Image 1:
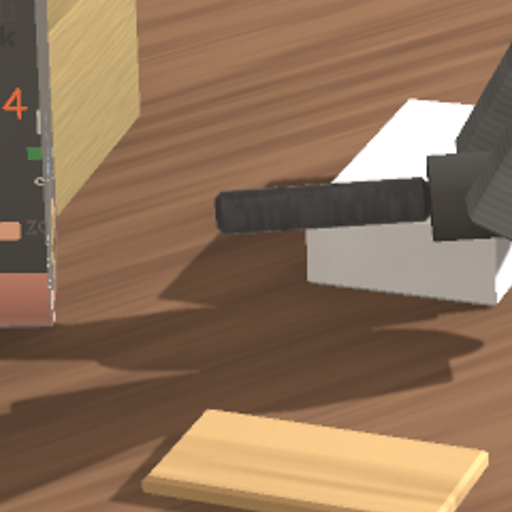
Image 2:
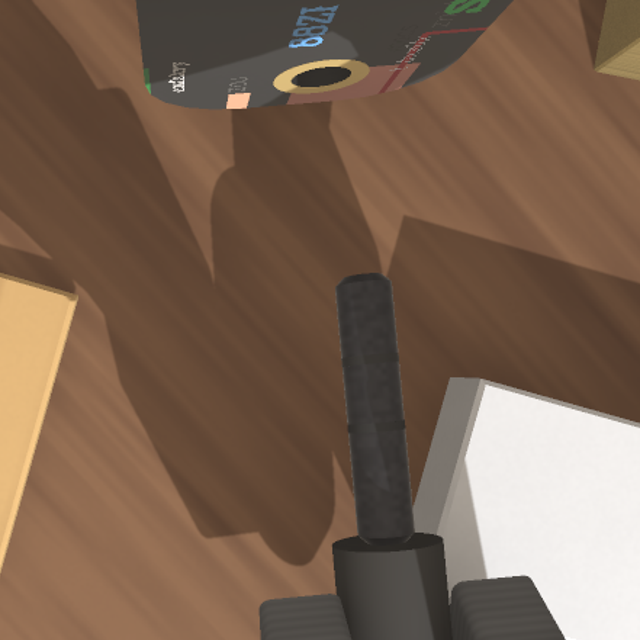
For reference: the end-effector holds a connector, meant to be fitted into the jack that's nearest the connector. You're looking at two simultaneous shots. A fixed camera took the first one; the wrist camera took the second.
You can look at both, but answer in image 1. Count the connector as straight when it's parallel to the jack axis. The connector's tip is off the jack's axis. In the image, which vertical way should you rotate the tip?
Up
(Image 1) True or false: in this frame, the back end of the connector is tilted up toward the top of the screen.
True
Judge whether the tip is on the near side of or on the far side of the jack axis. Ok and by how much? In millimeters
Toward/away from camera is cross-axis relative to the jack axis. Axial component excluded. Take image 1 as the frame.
1.3 mm to the far side
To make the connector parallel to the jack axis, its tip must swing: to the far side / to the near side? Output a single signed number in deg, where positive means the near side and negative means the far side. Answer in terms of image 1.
+2
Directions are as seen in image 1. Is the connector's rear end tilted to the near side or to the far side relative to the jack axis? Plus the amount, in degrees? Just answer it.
2° to the near side
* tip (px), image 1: (215, 213)
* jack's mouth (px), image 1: (52, 236)
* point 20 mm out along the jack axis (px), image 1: (193, 233)
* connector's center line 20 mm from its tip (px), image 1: (358, 203)
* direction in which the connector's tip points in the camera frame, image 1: [-0.98, 0.08, 0.20]
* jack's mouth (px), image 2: (321, 77)
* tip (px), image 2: (362, 276)
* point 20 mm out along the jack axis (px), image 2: (336, 252)
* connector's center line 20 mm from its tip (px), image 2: (378, 452)
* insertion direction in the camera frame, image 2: [-0.09, -0.99, -0.04]
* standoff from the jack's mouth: 23.2 mm
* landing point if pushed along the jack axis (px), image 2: (344, 69)
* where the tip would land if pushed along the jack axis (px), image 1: (52, 217)
